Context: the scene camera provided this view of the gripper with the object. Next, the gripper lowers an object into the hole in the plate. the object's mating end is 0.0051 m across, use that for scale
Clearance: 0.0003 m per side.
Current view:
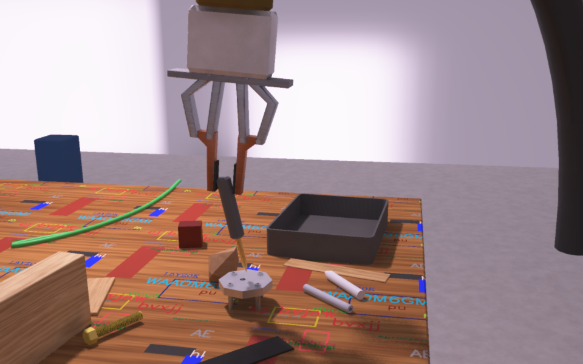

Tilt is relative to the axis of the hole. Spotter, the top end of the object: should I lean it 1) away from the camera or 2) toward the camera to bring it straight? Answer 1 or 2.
2
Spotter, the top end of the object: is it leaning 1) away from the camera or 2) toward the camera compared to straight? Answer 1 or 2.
1
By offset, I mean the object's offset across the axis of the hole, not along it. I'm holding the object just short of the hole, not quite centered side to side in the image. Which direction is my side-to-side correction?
Leftward.
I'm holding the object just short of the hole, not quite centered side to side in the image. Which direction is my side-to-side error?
Rightward.
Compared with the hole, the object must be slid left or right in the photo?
Left
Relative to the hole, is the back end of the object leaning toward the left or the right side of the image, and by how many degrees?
Toward the left side, 12 degrees
